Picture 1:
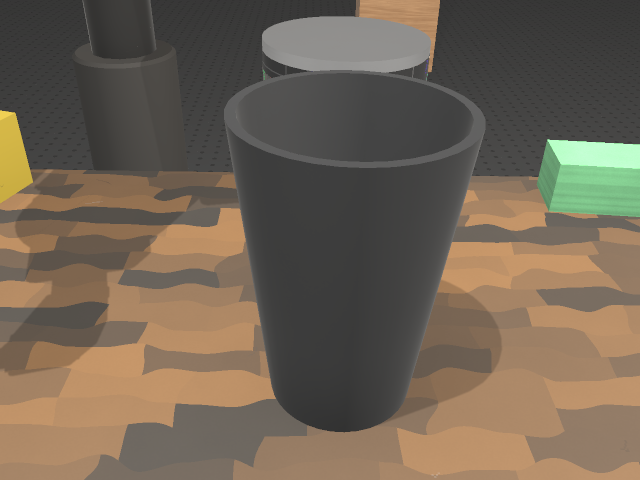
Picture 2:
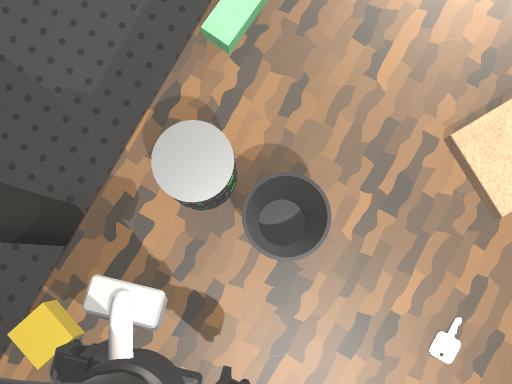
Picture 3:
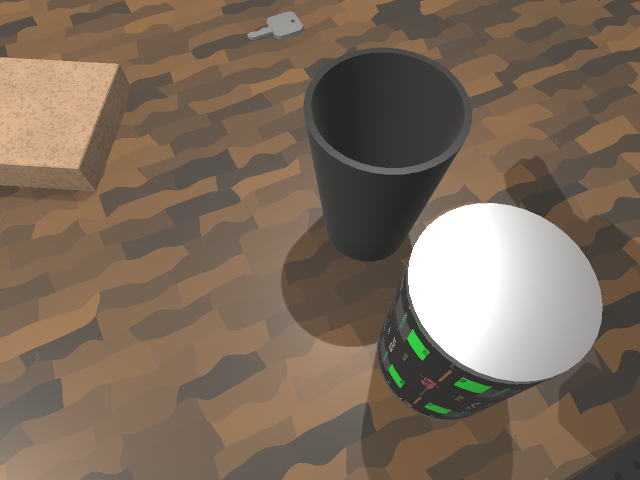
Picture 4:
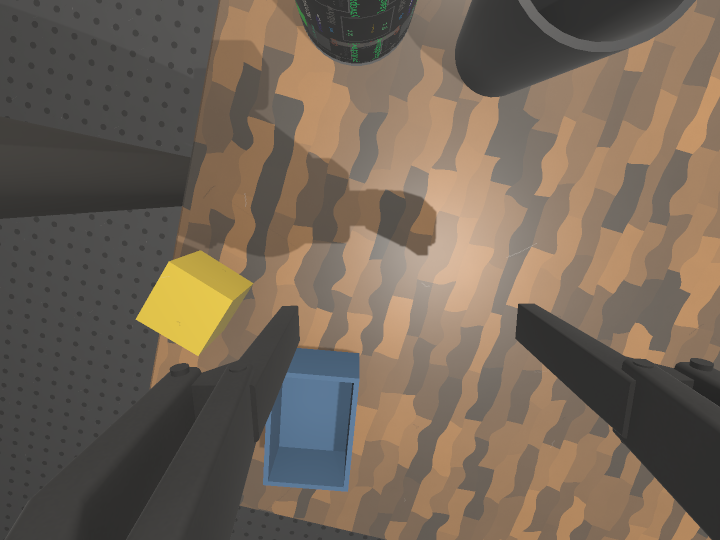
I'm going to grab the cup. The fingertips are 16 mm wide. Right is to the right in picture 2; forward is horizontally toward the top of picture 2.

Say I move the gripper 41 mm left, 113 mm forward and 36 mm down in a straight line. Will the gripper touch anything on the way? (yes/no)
no
